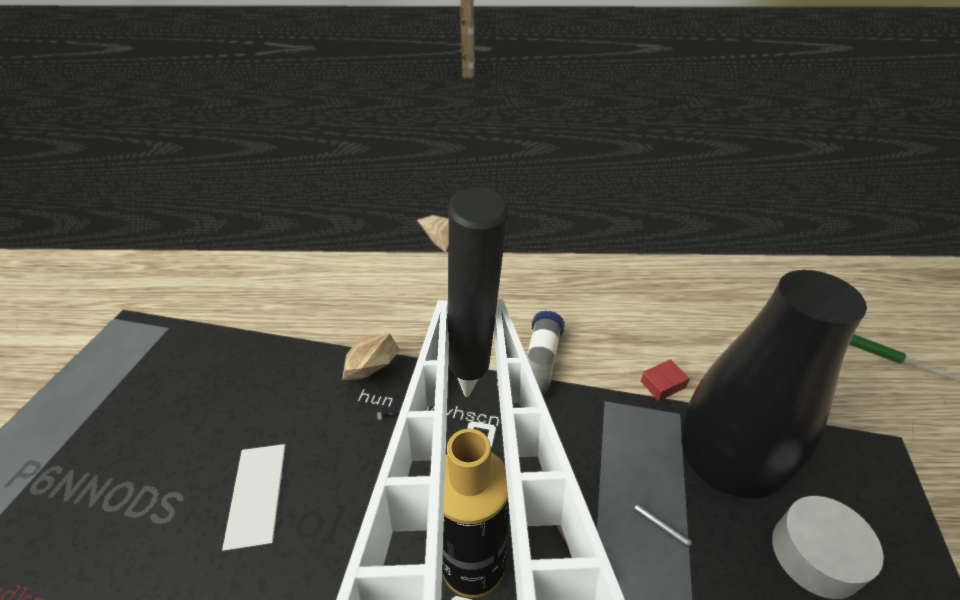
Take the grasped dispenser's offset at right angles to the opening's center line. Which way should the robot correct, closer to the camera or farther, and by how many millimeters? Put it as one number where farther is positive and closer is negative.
-5.0 mm

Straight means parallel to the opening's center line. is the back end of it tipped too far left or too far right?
right

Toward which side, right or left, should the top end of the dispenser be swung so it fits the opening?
left

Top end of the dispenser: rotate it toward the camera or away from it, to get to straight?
Away

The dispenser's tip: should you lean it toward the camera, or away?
toward

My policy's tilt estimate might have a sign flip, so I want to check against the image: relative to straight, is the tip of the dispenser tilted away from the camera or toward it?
The tip is tilted away from the camera.
